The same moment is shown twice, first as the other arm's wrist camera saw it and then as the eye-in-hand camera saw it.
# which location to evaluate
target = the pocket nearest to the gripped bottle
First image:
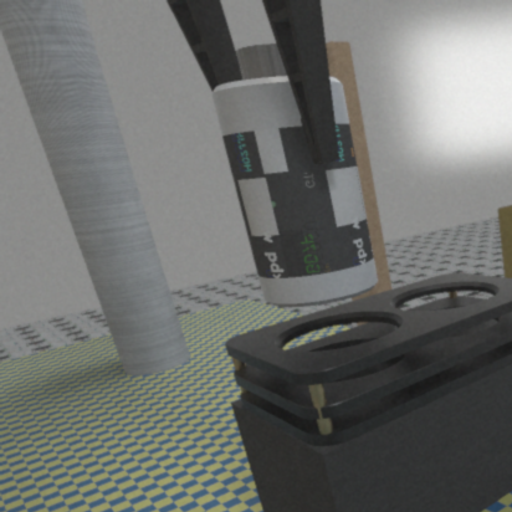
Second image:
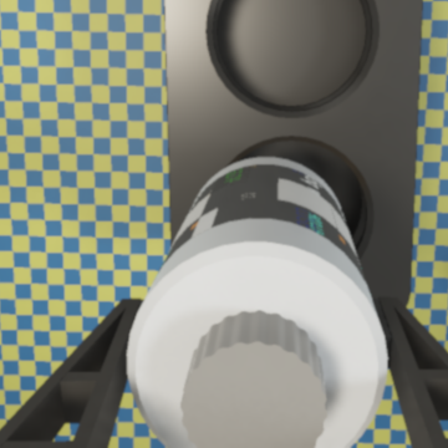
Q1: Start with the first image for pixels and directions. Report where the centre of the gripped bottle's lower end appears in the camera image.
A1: [323, 292]

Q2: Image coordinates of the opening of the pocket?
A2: [340, 329]

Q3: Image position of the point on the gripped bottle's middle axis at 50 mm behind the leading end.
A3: [297, 174]

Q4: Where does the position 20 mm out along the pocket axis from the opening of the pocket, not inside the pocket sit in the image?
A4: [330, 285]

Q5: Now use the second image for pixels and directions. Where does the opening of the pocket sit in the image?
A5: [291, 217]

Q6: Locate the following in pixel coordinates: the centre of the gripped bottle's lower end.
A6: [266, 232]

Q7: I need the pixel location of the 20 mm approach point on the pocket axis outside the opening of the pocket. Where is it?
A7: [292, 236]

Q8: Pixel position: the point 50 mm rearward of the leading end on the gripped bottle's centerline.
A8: [261, 297]

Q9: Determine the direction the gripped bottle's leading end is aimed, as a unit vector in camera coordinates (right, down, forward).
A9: [0.02, -0.17, 0.98]

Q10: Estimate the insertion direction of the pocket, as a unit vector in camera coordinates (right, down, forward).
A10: [0.02, -0.17, 0.98]

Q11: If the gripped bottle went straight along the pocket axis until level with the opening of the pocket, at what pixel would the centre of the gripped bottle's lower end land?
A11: [267, 217]

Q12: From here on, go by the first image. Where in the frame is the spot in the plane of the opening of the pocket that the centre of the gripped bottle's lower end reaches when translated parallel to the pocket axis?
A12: [330, 327]

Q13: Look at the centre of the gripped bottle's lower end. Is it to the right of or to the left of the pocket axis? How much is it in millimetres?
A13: Left, 4 mm

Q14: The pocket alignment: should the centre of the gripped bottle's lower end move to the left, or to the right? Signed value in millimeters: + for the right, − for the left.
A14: 4

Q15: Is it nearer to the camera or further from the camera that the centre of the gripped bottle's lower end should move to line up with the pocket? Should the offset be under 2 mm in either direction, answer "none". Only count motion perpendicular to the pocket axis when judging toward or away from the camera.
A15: Nearer

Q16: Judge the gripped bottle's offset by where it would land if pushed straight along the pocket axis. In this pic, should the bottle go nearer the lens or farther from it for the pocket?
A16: Nearer

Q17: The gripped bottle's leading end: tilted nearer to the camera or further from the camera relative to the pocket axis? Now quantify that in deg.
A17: 0°
